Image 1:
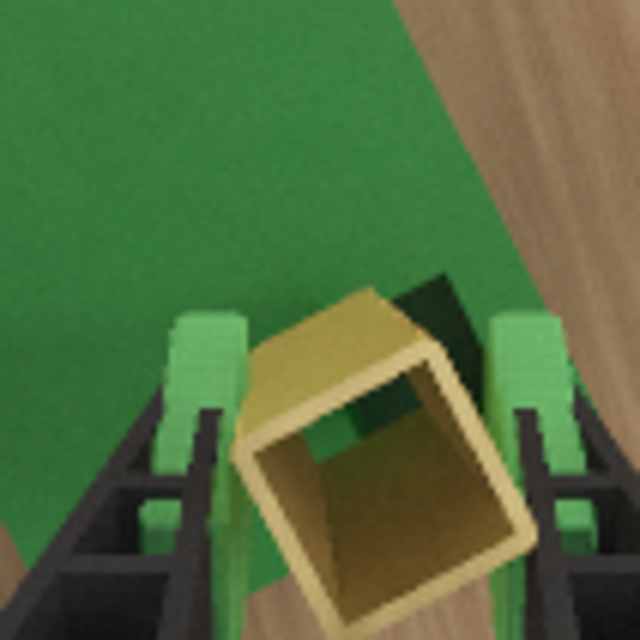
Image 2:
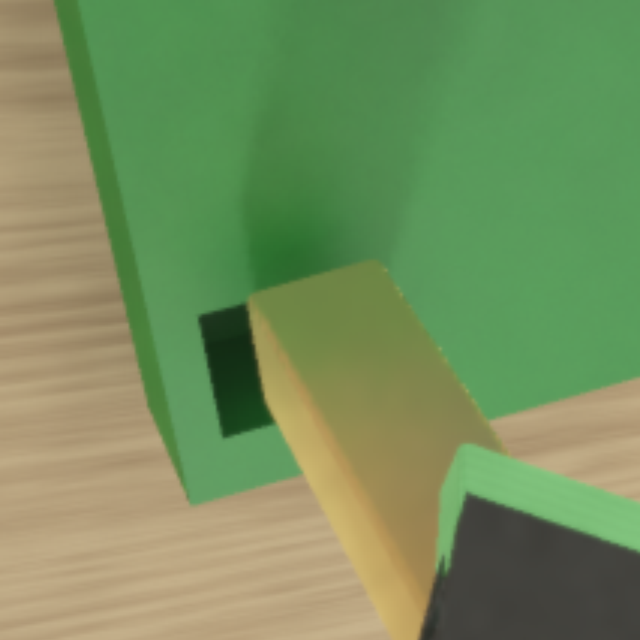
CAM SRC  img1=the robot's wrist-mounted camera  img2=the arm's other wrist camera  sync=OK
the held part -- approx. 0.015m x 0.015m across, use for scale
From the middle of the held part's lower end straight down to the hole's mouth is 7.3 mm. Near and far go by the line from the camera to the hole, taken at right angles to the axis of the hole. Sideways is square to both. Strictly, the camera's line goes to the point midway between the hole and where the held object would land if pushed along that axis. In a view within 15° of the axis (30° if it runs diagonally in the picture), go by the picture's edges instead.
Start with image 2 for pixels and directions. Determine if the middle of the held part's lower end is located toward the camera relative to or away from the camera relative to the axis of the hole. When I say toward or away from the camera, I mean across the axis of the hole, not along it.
toward

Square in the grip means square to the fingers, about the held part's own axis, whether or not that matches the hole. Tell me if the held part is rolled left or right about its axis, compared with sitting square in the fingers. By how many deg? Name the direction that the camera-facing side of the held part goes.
28° left

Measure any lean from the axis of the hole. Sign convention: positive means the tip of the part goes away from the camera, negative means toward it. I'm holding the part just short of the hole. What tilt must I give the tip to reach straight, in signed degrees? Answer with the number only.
3

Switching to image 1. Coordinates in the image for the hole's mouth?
[411, 374]

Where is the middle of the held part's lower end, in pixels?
[342, 381]

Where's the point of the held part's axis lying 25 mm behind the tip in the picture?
[351, 404]

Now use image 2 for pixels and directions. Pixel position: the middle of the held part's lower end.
[323, 333]

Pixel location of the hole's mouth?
[281, 359]

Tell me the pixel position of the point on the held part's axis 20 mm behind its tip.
[386, 440]

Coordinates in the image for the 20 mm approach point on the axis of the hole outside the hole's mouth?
[334, 456]

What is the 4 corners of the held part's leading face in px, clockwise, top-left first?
[245, 295], [380, 256], [395, 370], [267, 408]

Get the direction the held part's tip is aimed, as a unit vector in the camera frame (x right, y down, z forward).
[-0.38, -0.61, 0.70]

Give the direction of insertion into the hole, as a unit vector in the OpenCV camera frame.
[-0.37, -0.57, 0.73]

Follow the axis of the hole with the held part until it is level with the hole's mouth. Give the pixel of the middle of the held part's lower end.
[303, 301]

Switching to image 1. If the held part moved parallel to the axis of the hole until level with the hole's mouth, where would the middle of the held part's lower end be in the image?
[342, 373]
